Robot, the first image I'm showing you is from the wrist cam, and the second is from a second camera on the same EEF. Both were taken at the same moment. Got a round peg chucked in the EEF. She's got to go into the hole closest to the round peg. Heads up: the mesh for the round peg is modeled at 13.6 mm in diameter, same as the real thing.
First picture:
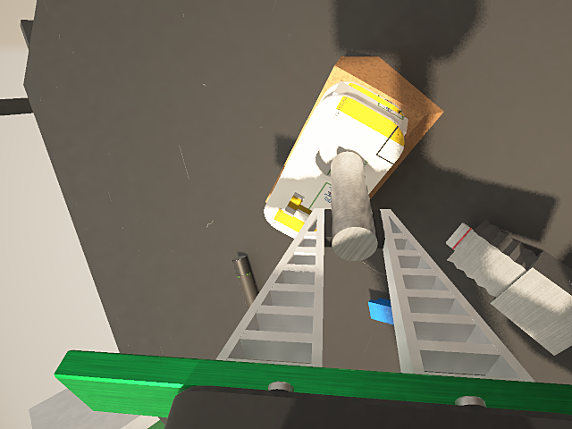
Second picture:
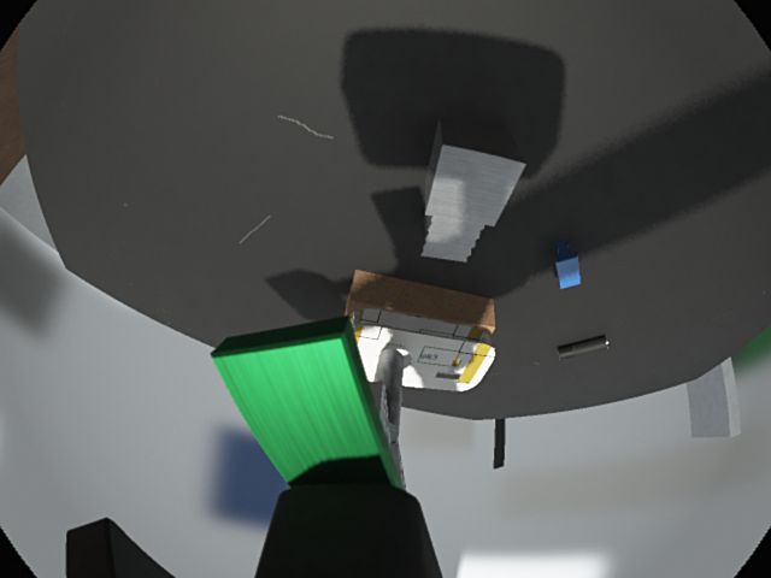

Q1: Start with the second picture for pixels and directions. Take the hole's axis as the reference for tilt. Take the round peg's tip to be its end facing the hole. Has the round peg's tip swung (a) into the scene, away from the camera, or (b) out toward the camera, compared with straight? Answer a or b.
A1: a
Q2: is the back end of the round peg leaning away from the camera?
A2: no
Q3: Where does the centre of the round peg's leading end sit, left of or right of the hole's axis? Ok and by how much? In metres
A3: 0.003 m left
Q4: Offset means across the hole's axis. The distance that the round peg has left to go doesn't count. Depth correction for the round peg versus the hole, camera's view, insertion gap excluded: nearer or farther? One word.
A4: farther
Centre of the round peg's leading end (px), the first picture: x=346, y=166
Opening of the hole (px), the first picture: x=333, y=162
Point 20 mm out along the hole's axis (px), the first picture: x=323, y=188
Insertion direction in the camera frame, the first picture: [0.31, -0.62, 0.72]
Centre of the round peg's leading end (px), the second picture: x=391, y=359
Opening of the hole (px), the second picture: x=396, y=362
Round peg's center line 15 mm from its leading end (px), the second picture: x=388, y=376
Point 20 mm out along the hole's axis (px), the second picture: x=399, y=389
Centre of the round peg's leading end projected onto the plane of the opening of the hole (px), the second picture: x=390, y=354
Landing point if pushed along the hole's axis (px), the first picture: x=348, y=160
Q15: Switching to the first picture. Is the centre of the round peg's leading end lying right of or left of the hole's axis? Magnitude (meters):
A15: 0.006 m right
